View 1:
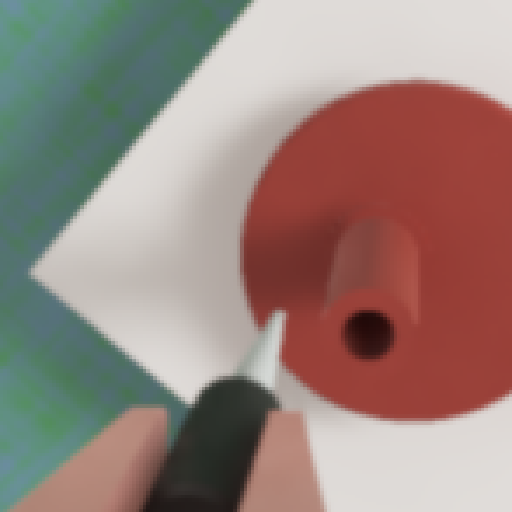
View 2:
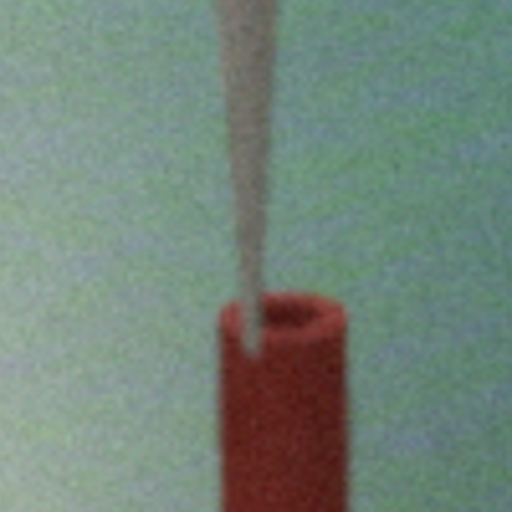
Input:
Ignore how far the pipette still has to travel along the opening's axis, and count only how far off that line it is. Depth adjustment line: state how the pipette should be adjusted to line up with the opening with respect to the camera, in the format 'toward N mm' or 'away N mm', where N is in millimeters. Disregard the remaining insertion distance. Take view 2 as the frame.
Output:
away 13.0 mm
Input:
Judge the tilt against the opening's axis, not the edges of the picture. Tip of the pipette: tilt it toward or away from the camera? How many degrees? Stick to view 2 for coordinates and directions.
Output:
Toward, 2°
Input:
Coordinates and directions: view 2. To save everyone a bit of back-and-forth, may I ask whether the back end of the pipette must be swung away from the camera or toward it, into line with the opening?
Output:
Away
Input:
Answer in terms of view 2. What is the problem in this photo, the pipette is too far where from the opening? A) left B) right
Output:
A
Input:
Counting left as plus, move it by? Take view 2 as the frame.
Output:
-3.3 mm
